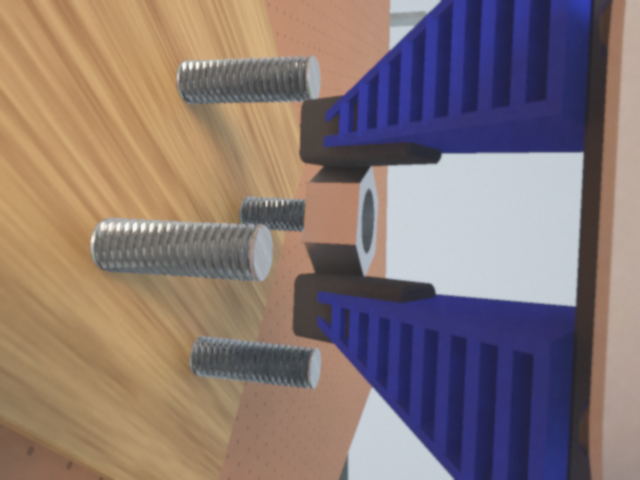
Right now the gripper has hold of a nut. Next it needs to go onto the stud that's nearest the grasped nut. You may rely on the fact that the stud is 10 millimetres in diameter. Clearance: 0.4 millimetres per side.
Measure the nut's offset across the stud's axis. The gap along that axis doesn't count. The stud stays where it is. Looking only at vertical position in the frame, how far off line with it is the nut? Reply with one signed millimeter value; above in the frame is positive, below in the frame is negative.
+6 mm

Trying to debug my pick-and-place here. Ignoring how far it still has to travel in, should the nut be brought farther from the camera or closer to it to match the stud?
Closer

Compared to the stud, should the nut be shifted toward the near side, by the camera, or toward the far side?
Toward the near side, 2 mm.

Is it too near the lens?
No
